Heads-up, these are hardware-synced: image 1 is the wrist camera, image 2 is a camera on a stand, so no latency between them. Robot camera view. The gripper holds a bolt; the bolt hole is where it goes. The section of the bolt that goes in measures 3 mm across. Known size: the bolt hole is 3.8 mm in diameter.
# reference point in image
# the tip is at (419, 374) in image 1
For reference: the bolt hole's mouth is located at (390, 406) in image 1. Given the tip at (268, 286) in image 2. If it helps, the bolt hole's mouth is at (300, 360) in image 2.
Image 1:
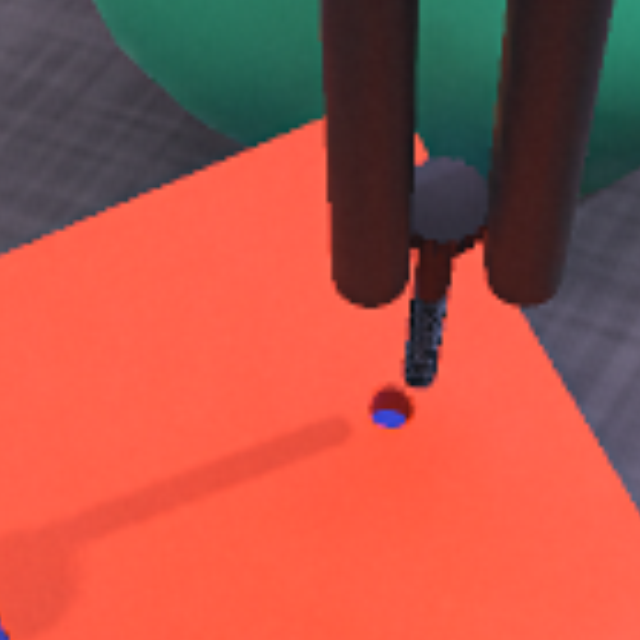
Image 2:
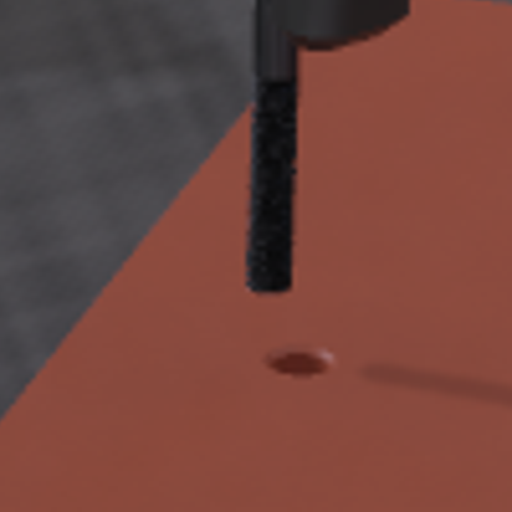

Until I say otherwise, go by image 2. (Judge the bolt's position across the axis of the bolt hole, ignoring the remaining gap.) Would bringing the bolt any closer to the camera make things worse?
No
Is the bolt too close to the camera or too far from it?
Too far
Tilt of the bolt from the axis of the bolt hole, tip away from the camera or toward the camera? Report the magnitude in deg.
0°
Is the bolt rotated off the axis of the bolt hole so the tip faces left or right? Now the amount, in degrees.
0°
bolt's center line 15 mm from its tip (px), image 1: (431, 283)
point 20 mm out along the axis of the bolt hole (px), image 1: (403, 287)
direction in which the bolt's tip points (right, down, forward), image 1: [-0.05, 0.25, 0.97]
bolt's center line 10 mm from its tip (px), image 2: (273, 138)
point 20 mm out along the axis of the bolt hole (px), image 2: (310, 64)
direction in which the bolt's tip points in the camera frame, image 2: [-0.05, 0.95, 0.32]
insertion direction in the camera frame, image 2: [-0.05, 0.95, 0.32]
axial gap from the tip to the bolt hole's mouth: 4.6 mm
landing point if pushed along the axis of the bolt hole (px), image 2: (266, 352)
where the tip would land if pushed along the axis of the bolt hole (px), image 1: (415, 399)
